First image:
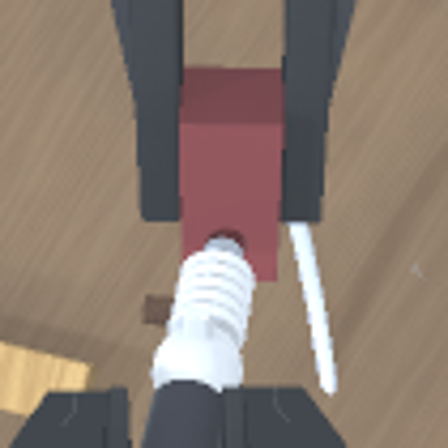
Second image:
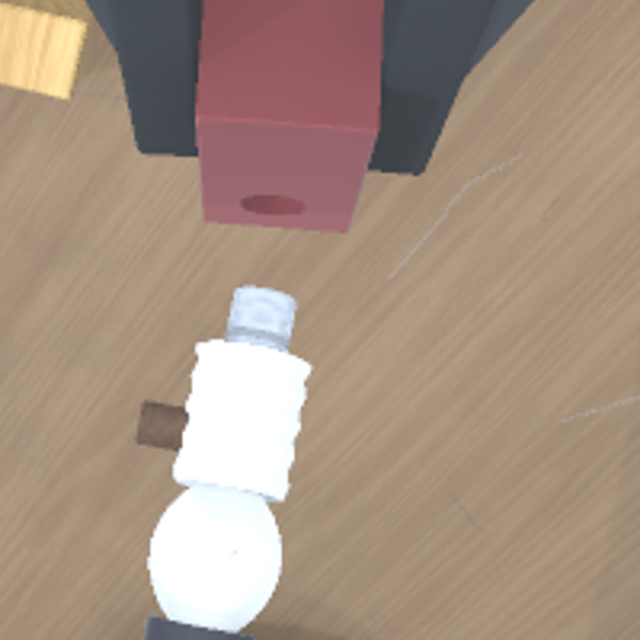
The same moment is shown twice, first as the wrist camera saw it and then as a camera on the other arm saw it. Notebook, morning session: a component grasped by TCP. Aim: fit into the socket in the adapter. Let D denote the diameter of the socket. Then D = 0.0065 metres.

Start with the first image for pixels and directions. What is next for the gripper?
Swing the component's back end 6° right, pivoting on its tip. Move the component 8.1 mm to the far side. Then guide it straight in.
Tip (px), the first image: (223, 252)
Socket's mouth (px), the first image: (226, 245)
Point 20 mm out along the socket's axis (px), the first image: (223, 335)
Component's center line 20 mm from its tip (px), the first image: (202, 349)
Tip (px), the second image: (265, 296)
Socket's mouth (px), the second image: (273, 205)
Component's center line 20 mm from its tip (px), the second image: (224, 512)
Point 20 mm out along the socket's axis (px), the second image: (259, 404)
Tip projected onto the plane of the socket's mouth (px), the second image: (273, 178)
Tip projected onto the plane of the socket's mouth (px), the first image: (225, 203)
